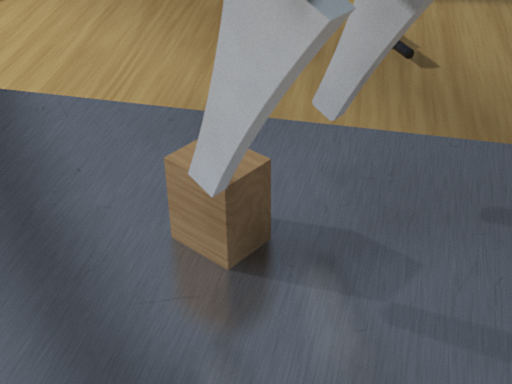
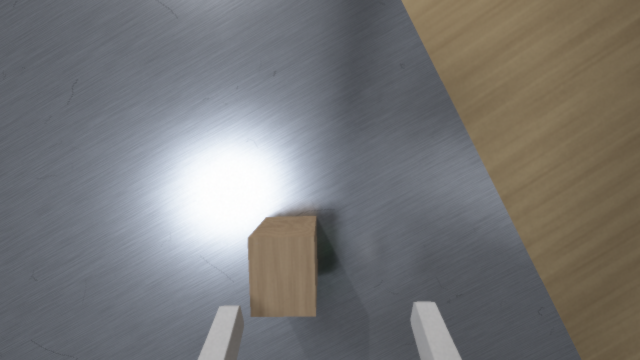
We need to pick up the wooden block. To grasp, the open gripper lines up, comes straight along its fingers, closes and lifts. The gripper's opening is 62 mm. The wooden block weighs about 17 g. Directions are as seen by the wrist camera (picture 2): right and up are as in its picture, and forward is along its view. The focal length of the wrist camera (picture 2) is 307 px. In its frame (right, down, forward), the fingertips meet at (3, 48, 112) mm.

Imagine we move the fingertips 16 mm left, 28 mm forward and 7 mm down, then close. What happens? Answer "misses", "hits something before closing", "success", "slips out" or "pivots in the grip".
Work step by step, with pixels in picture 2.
Open fingertips: (223, 303) and (359, 300)
Their height above the table: 13 mm
Way in: clear.
Between the pads: nothing. They close 1 mm to the side of it.
Answer: misses
